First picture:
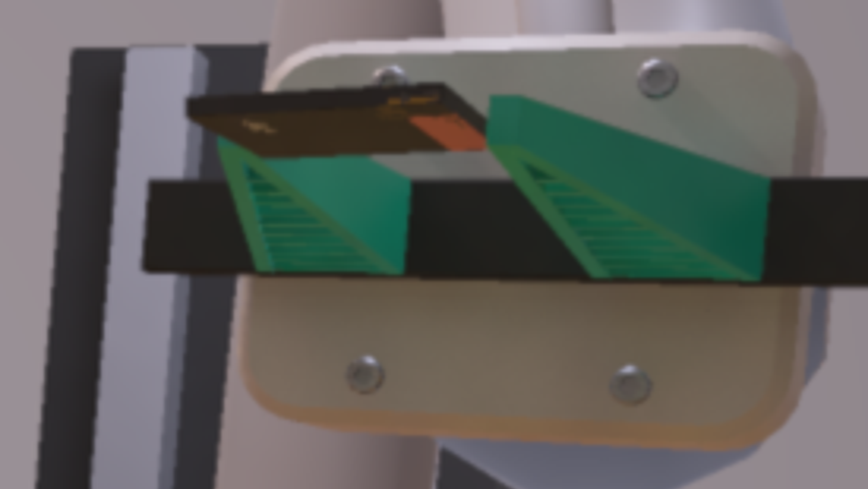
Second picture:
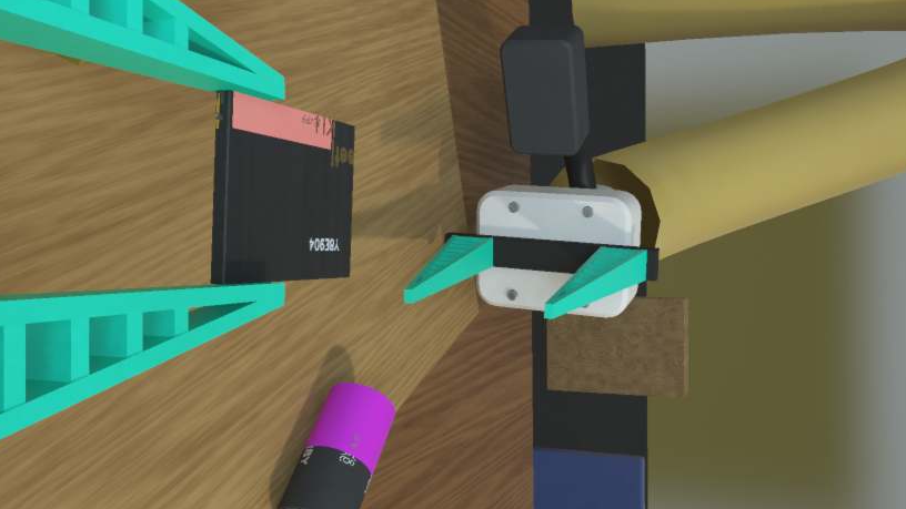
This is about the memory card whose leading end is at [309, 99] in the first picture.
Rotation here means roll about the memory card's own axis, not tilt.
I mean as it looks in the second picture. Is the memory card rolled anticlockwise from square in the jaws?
no
